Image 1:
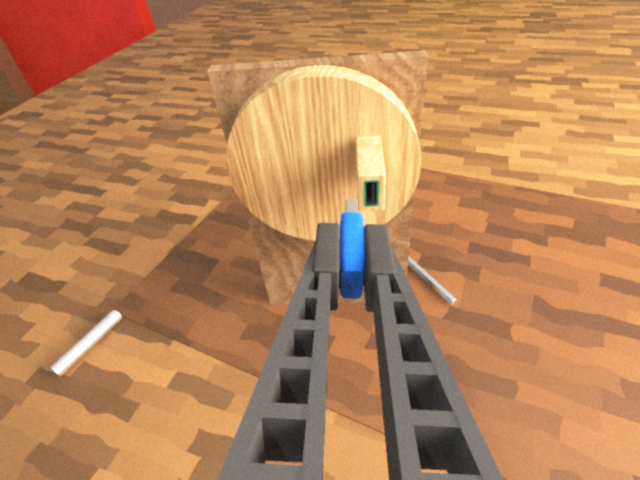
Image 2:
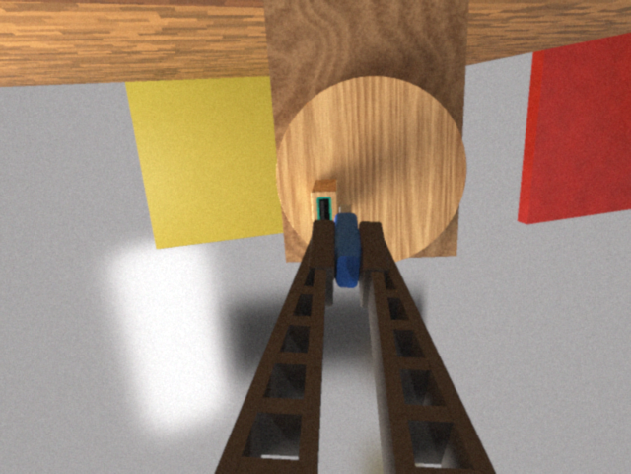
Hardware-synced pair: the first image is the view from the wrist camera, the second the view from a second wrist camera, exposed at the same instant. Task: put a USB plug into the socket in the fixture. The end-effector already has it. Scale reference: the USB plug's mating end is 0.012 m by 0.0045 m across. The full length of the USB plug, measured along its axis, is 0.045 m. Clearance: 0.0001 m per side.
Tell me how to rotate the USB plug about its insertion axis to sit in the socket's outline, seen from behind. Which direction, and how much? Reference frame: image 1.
Counterclockwise, 4.7 degrees

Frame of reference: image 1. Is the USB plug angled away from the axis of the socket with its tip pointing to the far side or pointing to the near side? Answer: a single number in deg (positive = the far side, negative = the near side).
8.2

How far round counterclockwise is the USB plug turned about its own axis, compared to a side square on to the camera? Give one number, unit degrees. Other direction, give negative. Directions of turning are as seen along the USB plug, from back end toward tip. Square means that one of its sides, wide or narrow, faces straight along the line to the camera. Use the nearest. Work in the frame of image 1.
-3.4

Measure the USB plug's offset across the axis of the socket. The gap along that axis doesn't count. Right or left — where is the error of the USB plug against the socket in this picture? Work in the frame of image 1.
Left
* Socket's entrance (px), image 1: (371, 193)
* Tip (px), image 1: (350, 211)
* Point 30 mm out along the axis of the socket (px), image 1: (375, 242)
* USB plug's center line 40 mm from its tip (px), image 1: (351, 275)
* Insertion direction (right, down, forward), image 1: [0.04, -0.69, 0.72]
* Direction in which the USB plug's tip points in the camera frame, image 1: [0.06, -0.58, 0.81]
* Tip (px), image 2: (344, 217)
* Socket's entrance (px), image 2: (324, 212)
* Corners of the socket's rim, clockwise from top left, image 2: (318, 198), (329, 198), (330, 224), (320, 225)
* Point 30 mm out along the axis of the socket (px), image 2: (322, 231)
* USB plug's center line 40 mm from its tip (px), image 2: (347, 264)
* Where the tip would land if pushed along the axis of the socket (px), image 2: (344, 211)
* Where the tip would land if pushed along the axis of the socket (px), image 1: (350, 194)
